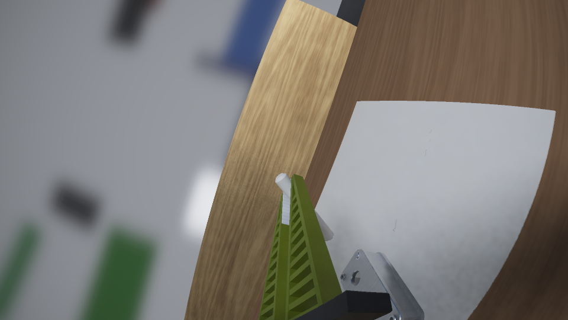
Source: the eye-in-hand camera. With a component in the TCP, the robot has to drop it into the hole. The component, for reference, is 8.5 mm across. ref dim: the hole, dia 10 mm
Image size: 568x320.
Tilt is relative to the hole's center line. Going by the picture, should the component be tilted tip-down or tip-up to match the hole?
tip-up
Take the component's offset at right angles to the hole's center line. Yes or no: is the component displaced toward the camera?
No
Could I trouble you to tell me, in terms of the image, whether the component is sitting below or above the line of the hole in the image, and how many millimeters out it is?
Above, 24.8 mm
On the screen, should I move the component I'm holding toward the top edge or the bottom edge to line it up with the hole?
bottom
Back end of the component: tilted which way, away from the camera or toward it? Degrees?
Toward the camera, 16°
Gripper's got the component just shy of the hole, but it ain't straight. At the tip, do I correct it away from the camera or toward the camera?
Toward
